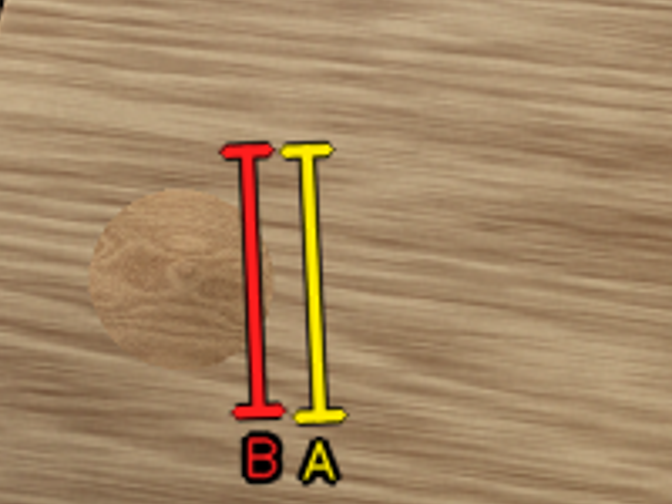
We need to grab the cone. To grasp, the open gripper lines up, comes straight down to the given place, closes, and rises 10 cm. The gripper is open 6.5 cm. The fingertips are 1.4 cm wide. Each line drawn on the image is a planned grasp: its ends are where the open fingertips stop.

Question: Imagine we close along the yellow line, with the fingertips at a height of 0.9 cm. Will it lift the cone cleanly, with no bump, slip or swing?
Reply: No
